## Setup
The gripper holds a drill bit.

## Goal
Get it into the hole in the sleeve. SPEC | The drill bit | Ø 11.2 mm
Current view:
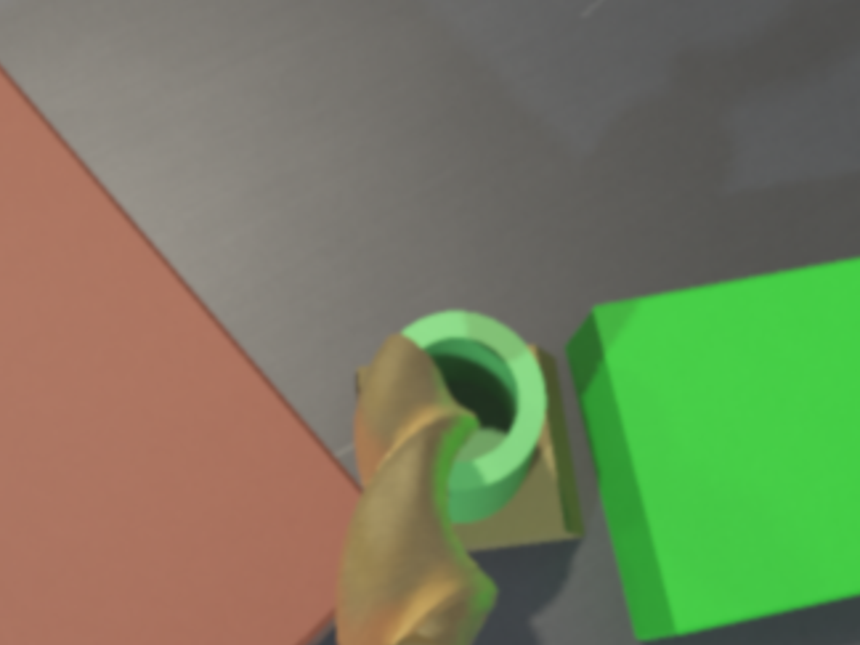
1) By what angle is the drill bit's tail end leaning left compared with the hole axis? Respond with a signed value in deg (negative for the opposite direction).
-1

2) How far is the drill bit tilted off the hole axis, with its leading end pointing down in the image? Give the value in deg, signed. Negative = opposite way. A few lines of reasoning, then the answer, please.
Leading end at (416,384)
30 mm back along its center line: (416,536)
If it were straight, that would be at (405,307)
The difference has a component of 219.1 px down in the image
At about 13.59 px/mm, that's 219.1 / 13.59 = 16.1 mm
Its tail end leans asin(16.1 / 30) = 32° that way, so its leading end points up in the image
Answer: -32

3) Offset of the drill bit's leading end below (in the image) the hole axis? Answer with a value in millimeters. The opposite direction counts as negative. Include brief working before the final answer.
Leading end at (416,384), hole at (457,398)
Gap along the axis ≈ 10.7 mm
Pushed straight in, it lands at (419,404)
Its miss has a component of 5.6 px down in the image
Scale that way ≈ 9.81 px/mm
Offset = 5.6 / 9.81 = 0.6 mm
Answer: 0.6
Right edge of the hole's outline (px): (519,398)
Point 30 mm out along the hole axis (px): (456,331)
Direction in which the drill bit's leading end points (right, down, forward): [0.00, -0.13, 0.99]
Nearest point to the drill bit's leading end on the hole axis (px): (457,377)
